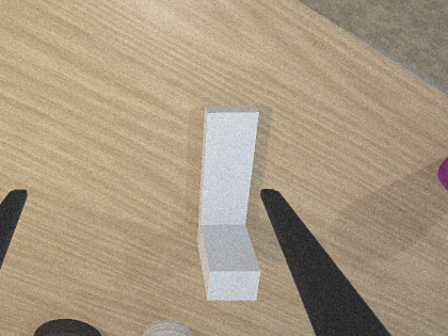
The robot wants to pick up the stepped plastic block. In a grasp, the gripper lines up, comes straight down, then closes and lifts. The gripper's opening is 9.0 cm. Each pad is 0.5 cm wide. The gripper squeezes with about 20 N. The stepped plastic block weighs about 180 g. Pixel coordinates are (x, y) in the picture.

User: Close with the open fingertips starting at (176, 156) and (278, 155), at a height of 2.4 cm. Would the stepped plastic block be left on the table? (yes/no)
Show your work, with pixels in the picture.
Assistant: Way in: clear.
Between the pads: nothing. They close 1.0 cm short of it.
Answer: yes
